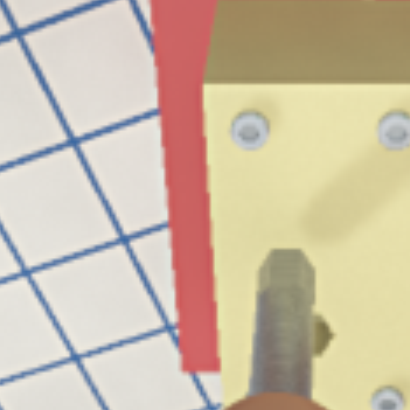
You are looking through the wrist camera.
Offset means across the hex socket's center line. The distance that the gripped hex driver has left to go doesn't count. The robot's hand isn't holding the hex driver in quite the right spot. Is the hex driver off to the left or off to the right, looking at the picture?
It's off to the left.

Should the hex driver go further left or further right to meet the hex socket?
right

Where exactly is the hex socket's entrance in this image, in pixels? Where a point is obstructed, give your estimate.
(306, 336)

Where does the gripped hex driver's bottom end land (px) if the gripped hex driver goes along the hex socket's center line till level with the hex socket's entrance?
(287, 254)

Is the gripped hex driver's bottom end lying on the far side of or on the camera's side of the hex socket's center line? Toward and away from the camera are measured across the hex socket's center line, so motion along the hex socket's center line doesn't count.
camera's side

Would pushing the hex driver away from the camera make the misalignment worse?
No

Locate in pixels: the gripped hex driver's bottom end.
(286, 268)
